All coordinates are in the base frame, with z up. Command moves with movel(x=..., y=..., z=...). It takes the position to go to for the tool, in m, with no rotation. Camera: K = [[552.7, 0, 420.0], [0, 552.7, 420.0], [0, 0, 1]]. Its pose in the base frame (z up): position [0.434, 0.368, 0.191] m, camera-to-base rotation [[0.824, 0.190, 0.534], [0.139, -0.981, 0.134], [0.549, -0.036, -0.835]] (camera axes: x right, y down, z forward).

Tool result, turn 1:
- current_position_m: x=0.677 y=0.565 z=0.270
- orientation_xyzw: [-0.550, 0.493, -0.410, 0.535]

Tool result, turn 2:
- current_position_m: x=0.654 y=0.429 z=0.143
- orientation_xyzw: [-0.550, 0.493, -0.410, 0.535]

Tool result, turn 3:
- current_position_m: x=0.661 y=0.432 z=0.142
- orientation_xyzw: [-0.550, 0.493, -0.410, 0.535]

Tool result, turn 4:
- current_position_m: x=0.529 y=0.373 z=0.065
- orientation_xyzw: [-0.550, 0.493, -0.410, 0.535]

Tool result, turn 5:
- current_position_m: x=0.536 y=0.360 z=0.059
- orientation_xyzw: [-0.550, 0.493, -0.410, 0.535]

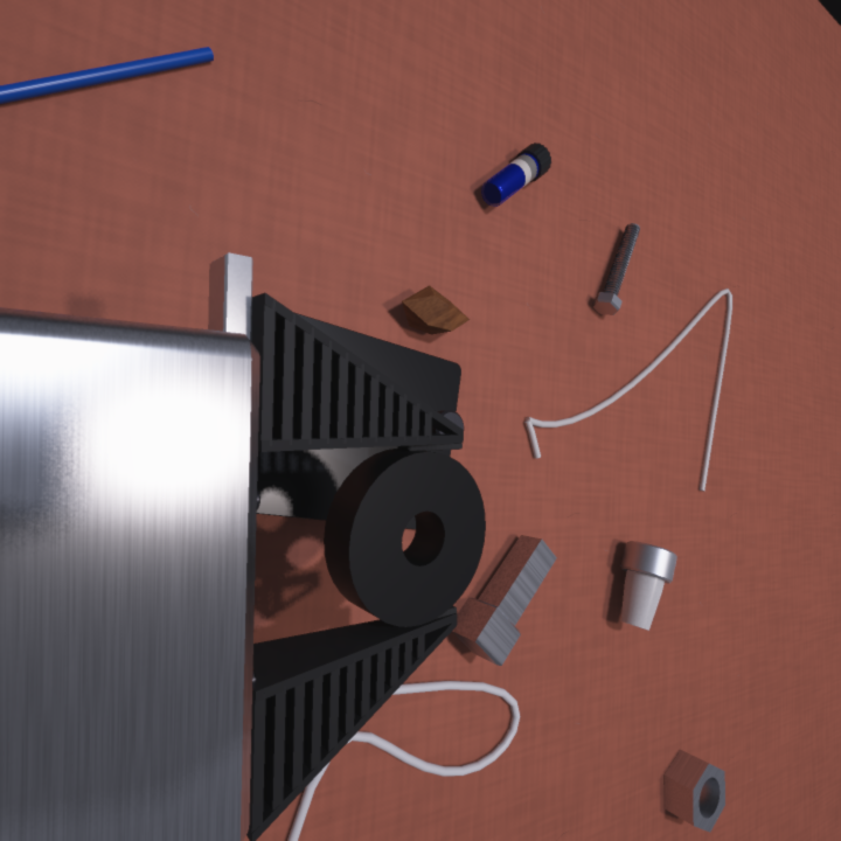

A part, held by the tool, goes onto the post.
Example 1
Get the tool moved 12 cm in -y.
movel(x=0.536, y=0.240, z=0.059)
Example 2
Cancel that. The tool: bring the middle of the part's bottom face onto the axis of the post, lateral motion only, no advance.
movel(x=0.559, y=0.394, z=0.059)
